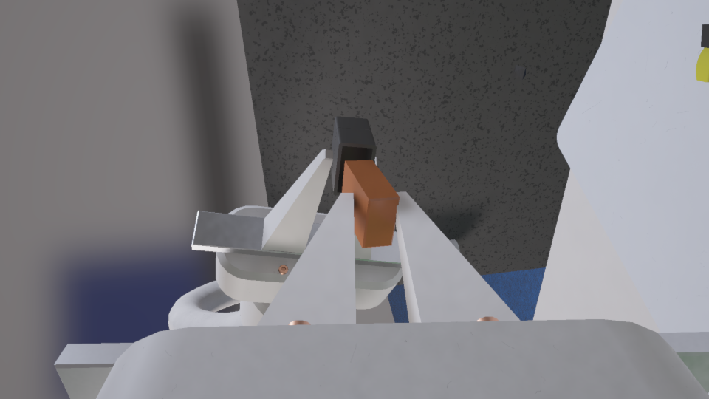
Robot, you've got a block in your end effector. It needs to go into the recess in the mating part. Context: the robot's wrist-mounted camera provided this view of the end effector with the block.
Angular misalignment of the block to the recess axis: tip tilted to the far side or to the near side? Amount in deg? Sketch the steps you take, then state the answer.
Tip at [355, 182]
20 mm back along its center line: [372, 209]
If it were straight, that would be at [361, 210]
The difference has a component of 2.1 px to the far side
At about 2.54 px/mm, that's 2.1 / 2.54 = 0.8 mm
Its back end leans asin(0.8 / 20) = 2° that way, so its tip points to the near side
So: near side, 2°

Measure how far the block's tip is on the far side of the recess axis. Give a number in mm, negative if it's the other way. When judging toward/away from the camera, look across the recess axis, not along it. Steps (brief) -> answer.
Tip at [355, 182], recess at [354, 170]
Gap along the axis ≈ 5.7 mm
Pushed straight in, it lands at [354, 175]
Its miss has a component of 4.5 px to the far side
Scale that way ≈ 2.35 px/mm
Offset = 4.5 / 2.35 = 1.9 mm
So: 1.9

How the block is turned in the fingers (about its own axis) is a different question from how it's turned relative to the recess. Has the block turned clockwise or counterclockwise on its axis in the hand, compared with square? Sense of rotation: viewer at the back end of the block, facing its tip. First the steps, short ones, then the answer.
Across its tip, its midline runs from [343, 183] to [367, 182]
Square in the fingers, that would run from [343, 184] to [367, 180]
So it's rolled about 7° clockwise
So: clockwise

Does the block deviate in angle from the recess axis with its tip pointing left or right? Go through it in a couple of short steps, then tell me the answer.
Tip at [355, 182]
20 mm back along its center line: [372, 209]
If it were straight, that would be at [361, 210]
The difference has a component of 11.3 px right
At about 3.0 px/mm, that's 11.3 / 3.0 = 3.8 mm
Its back end leans asin(3.8 / 20) = 11° that way, so its tip points left
So: left

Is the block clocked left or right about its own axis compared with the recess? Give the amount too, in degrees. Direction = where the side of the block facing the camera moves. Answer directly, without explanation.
left, 1°

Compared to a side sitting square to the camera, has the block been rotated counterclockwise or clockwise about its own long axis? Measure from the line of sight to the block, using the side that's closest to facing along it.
clockwise

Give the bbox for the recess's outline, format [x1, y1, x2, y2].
[336, 146, 372, 194]

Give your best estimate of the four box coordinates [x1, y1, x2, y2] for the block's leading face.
[341, 160, 370, 203]

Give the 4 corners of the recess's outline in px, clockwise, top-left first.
[342, 146], [372, 148], [366, 194], [336, 192]

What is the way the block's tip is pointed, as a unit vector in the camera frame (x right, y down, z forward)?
[-0.28, -0.49, 0.83]

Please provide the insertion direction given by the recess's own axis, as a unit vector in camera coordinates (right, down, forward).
[-0.09, -0.50, 0.86]
